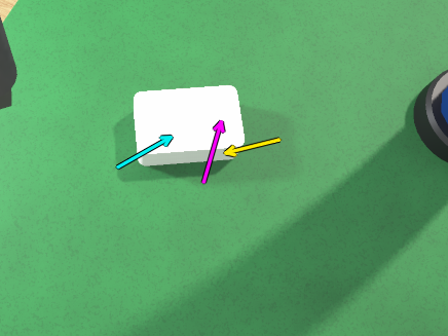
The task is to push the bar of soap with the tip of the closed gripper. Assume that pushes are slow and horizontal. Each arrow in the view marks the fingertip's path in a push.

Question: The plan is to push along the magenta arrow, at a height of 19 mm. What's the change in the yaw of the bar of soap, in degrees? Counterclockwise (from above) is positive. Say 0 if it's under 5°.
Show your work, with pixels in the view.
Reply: The push goes from [203, 181] to [221, 122].
In the view, it goes mostly up.
The center of mass is at [186, 126]. Projected to the push's height, it's at [187, 122].
The push's line passes right of the center of mass.
Pushing up, right of the center of mass, turns it counterclockwise.
Answer: 36
